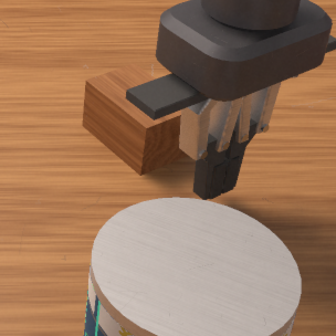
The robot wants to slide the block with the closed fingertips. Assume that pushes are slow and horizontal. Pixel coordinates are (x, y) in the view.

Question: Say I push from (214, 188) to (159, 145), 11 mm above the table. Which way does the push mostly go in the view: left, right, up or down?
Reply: left

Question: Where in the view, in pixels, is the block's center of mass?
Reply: (137, 117)

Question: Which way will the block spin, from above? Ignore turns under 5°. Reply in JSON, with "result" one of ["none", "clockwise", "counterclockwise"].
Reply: {"result": "none"}
